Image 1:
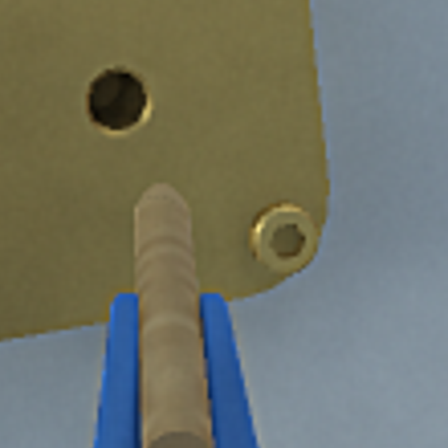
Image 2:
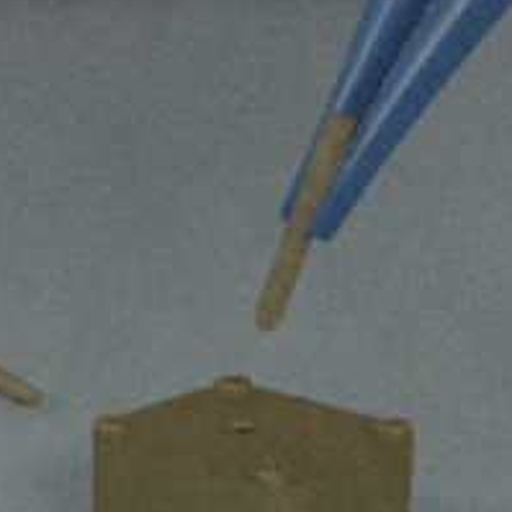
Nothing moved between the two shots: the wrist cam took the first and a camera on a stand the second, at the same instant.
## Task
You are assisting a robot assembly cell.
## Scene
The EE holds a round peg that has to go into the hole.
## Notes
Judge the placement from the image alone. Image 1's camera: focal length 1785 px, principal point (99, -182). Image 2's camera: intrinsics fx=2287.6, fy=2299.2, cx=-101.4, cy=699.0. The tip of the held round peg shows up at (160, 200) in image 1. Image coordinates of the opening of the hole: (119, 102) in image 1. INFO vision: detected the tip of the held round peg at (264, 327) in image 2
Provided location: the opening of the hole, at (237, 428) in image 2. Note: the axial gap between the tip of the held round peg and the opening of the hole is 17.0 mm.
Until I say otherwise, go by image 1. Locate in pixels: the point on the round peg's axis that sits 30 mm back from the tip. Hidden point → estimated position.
(174, 397)
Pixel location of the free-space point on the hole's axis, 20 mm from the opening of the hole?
(166, 141)
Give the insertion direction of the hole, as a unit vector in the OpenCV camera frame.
[-0.19, -0.01, 0.98]
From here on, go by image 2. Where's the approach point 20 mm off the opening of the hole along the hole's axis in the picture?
(240, 316)
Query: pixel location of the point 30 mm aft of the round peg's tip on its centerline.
(326, 159)
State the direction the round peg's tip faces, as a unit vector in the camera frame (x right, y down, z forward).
[-0.28, 0.86, 0.42]
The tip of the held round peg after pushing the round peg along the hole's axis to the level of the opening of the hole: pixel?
(261, 421)
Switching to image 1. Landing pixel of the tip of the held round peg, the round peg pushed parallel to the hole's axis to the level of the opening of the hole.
(121, 160)
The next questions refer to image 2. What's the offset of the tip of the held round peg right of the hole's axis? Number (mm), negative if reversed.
4.1
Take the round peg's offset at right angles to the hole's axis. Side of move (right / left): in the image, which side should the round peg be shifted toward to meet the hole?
Left
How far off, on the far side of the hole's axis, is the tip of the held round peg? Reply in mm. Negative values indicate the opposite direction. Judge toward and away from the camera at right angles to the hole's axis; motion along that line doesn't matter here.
4.0
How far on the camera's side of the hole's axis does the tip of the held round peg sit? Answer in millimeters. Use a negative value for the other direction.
-4.0
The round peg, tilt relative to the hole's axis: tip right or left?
left
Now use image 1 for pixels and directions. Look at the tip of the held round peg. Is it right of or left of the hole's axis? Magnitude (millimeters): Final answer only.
right, 0.2 mm
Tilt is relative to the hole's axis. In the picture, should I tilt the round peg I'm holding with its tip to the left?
Yes
